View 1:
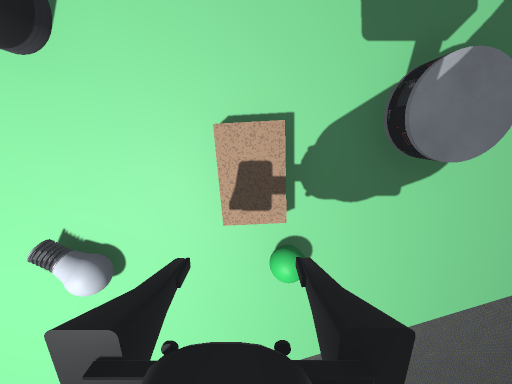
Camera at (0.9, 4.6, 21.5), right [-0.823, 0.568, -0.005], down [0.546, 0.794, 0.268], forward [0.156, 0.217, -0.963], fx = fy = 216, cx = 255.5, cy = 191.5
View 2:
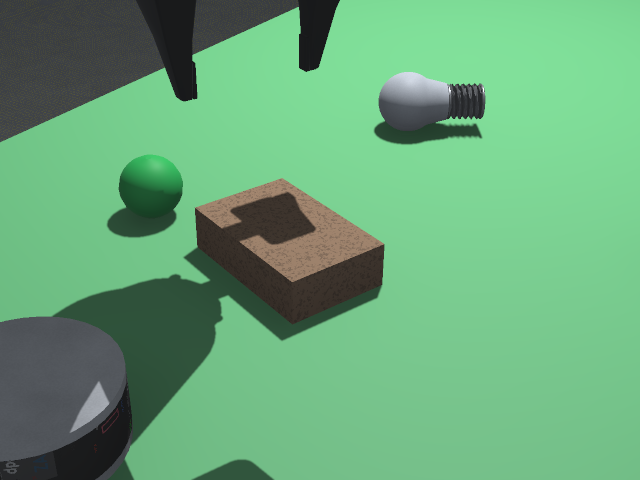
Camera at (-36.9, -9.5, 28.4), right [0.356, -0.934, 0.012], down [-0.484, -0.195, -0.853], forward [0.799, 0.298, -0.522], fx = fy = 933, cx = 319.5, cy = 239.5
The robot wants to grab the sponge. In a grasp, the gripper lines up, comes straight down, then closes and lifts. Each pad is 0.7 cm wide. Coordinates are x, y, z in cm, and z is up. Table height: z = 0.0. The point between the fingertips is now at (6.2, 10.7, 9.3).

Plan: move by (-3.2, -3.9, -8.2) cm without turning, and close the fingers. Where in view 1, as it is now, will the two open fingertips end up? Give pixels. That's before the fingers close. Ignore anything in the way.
(215, 166) and (287, 165)

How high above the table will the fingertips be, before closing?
1.1 cm

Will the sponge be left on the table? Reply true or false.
false

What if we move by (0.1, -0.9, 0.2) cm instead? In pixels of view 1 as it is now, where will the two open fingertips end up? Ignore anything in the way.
(178, 255) and (287, 254)

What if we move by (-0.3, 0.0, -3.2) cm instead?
(205, 237) and (291, 236)
